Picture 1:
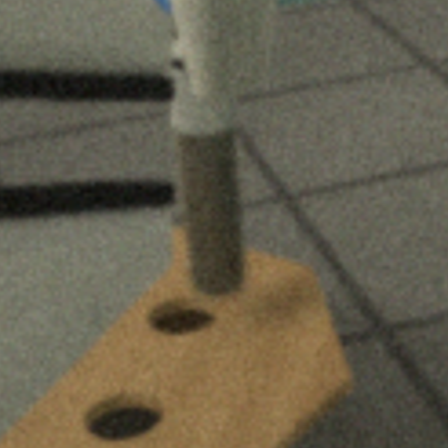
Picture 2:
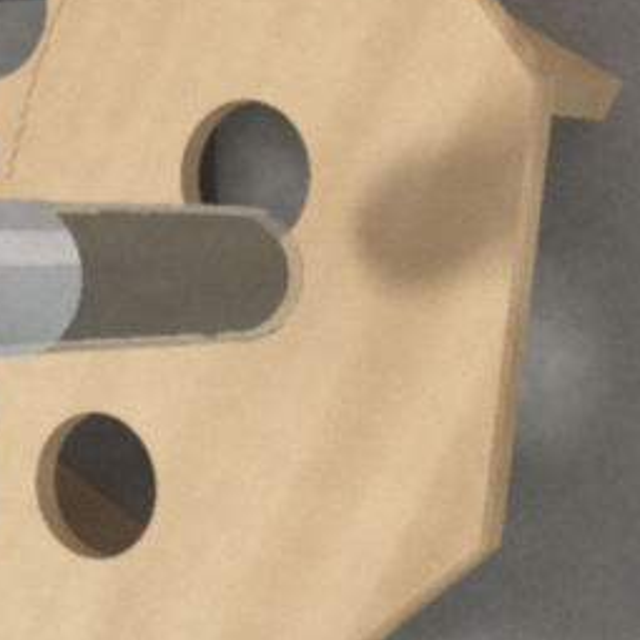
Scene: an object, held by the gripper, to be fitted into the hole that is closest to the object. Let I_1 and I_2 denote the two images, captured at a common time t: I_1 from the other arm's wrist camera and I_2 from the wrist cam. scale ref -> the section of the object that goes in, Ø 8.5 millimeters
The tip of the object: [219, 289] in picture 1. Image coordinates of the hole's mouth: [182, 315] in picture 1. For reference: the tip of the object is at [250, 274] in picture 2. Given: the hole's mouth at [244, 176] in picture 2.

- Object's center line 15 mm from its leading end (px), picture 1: [211, 190]
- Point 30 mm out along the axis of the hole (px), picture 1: [158, 122]
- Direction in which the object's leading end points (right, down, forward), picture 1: [0.04, 0.91, 0.41]
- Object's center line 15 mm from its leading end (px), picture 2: [117, 276]
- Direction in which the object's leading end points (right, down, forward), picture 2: [0.49, -0.01, 0.87]
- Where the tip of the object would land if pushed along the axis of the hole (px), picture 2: [305, 273]
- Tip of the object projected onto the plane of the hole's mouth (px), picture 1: [224, 330]
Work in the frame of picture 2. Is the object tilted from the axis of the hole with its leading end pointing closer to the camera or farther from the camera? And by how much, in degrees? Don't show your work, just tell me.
1 deg farther
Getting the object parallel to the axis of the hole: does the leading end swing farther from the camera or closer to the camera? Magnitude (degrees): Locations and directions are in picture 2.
1 deg closer
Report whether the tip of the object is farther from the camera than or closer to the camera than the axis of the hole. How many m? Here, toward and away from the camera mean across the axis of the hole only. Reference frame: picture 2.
0.005 m closer
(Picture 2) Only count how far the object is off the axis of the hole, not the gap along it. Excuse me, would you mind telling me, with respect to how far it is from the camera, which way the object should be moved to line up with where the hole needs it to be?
Farther from the camera
